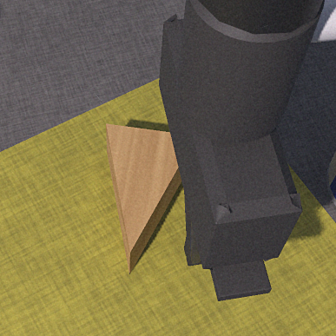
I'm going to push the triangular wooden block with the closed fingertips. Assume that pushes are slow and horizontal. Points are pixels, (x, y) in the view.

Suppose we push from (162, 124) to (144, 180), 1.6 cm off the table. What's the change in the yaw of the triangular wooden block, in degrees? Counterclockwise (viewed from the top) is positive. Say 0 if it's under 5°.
0
